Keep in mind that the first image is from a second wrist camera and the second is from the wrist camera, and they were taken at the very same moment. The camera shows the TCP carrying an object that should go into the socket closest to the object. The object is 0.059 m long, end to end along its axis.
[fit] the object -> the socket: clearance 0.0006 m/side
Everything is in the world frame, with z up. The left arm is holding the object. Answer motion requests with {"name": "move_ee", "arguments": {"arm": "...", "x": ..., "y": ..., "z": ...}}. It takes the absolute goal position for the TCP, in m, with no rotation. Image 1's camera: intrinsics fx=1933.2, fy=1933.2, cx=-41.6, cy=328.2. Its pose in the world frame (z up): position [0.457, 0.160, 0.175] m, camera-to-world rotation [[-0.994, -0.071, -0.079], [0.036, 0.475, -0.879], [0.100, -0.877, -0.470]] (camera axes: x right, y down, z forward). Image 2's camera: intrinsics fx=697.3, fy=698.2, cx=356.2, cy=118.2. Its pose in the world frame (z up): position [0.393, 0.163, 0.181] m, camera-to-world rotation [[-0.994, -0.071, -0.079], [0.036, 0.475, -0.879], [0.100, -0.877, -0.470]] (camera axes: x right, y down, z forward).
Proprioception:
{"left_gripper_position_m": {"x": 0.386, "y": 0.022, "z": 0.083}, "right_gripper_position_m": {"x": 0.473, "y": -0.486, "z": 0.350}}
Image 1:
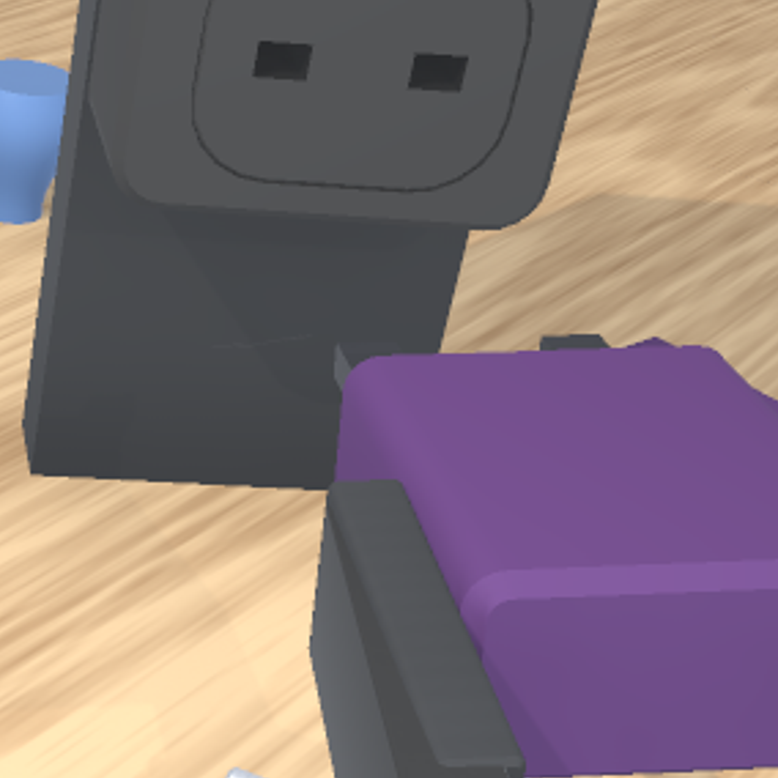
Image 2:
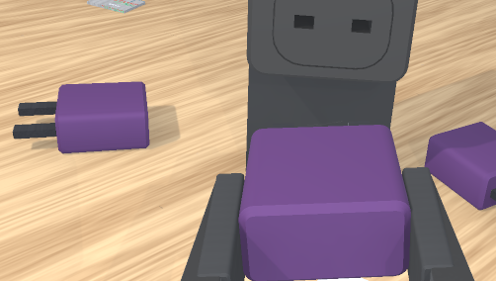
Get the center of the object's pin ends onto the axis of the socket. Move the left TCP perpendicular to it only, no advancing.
{"name": "move_ee", "arguments": {"arm": "left", "x": 0.381, "y": 0.022, "z": 0.089}}
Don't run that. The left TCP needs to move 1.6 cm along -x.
{"name": "move_ee", "arguments": {"arm": "left", "x": 0.370, "y": 0.022, "z": 0.083}}
